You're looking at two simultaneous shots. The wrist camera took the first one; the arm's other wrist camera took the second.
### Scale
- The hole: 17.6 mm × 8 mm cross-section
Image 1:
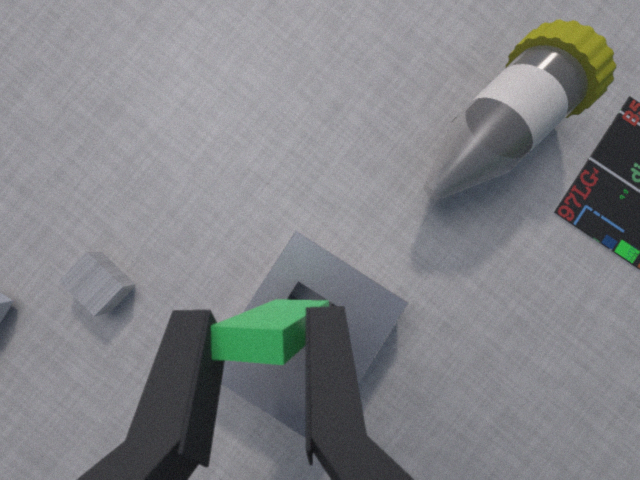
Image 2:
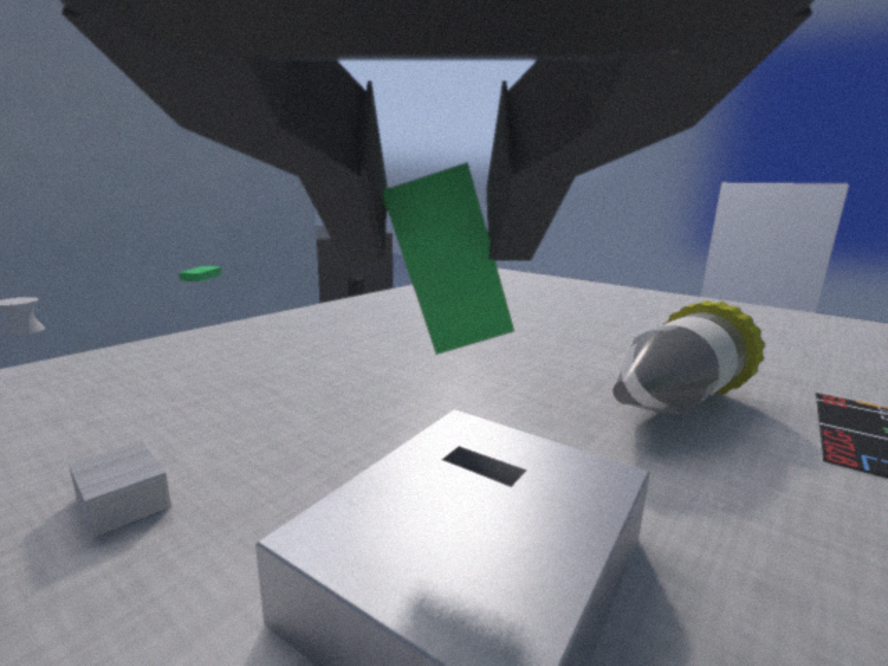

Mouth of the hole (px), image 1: [312, 302]
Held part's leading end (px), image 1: [302, 311]
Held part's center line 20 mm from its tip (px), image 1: [273, 328]
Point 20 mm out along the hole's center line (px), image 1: [312, 312]
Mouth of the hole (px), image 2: [483, 464]
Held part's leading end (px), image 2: [473, 338]
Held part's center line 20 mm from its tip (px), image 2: [445, 244]
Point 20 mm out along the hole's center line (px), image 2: [487, 380]
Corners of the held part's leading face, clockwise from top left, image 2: [435, 343], [509, 321], [515, 331], [436, 355]
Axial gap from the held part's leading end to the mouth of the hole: 28.6 mm
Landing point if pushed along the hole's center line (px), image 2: [468, 459]
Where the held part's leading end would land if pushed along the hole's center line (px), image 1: [303, 297]
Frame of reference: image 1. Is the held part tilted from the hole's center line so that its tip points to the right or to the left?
Right
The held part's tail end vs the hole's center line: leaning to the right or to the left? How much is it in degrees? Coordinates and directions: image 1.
18.6 degrees left
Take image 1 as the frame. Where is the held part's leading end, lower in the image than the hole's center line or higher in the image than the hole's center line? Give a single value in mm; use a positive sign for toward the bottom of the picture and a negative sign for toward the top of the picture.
-1.8
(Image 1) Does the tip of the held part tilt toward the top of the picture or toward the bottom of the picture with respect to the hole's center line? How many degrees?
1.6 degrees up
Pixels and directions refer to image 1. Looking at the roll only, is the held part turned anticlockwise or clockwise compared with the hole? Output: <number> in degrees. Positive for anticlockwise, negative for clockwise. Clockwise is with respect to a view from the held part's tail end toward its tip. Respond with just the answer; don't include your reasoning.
+34.4
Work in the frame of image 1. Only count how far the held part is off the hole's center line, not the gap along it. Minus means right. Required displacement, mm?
-3.1 mm
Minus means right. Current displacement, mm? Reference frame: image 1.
3.1 mm
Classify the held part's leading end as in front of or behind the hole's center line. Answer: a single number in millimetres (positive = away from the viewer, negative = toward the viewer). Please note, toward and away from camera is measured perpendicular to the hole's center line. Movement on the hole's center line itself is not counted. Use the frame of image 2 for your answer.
+1.6
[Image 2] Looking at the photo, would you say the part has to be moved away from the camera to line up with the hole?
No
